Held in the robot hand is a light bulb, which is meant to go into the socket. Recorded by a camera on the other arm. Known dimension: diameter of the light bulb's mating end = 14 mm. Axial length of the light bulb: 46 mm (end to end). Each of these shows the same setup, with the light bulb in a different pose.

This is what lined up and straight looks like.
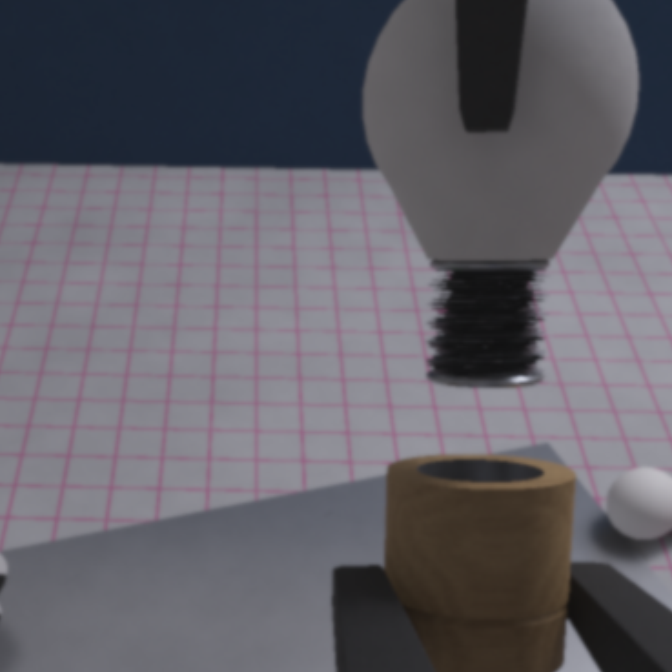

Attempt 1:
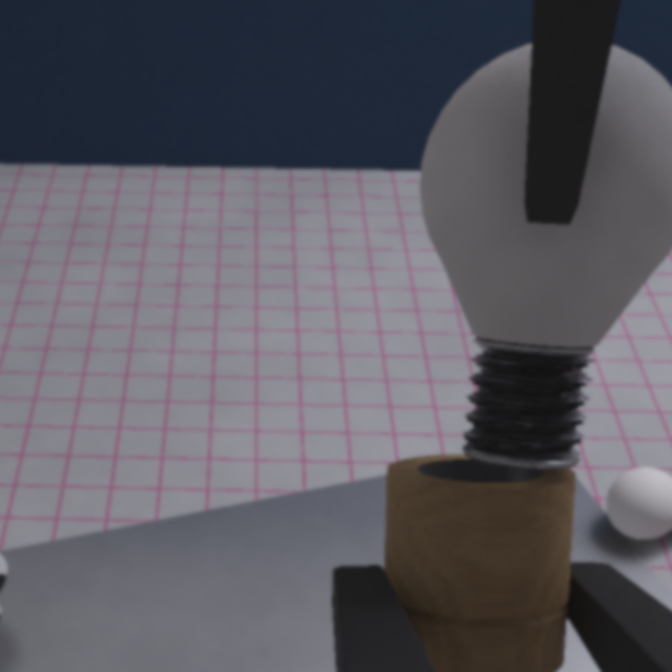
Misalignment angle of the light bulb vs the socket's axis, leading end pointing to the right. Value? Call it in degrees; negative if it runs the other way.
-4

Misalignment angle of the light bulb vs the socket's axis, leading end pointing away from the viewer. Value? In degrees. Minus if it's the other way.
0
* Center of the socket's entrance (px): [479, 470]

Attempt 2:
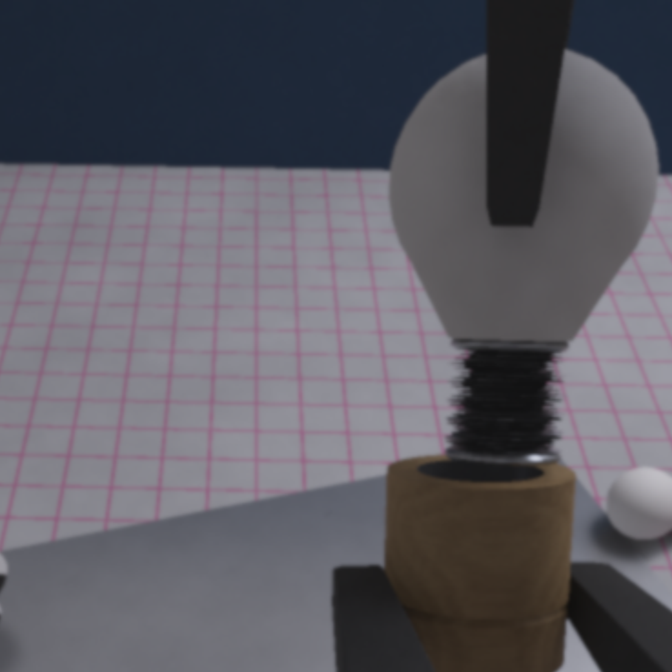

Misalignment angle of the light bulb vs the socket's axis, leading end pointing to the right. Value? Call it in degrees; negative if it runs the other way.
-1

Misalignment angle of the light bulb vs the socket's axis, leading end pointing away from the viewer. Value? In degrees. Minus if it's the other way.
-4
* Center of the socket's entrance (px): [479, 470]

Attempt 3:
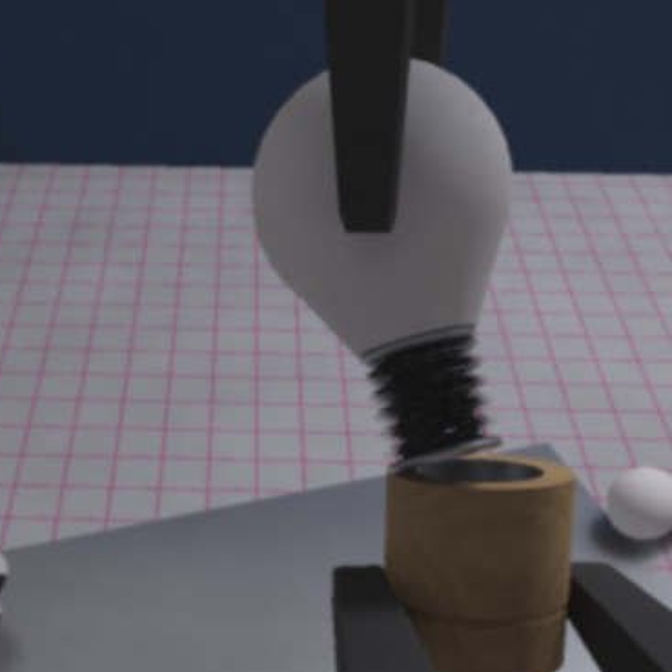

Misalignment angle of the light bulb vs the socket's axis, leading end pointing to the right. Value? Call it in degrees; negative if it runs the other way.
16

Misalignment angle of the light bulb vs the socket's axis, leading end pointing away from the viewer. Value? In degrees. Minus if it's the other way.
-11
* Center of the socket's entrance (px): [479, 470]

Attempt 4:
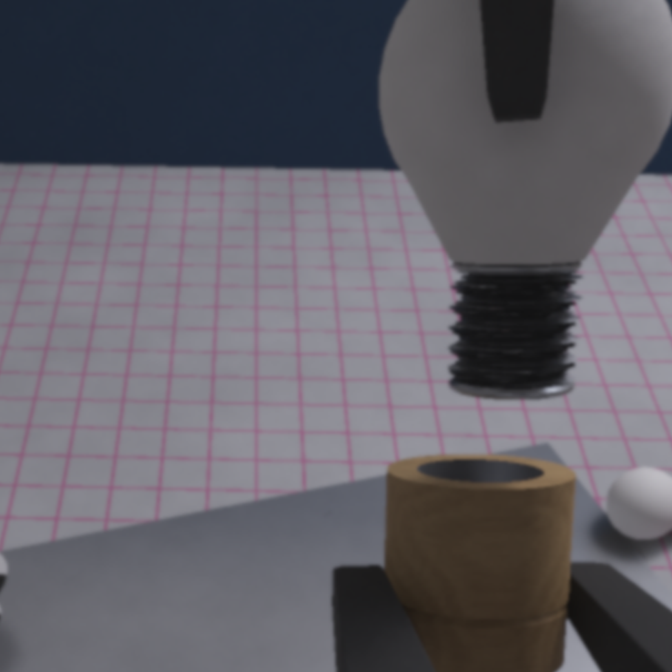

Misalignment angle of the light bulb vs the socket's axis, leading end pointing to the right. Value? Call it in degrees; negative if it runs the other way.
0

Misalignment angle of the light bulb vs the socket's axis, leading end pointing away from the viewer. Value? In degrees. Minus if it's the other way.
3
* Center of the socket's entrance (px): [479, 470]

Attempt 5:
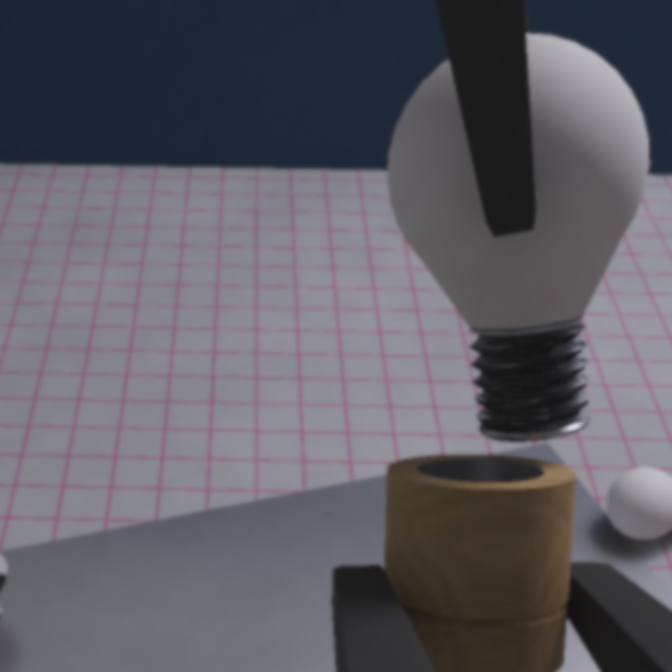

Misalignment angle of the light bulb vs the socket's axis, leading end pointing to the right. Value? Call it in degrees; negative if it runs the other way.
7

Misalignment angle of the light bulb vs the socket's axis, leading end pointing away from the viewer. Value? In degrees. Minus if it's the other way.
6
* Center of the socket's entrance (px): [479, 470]
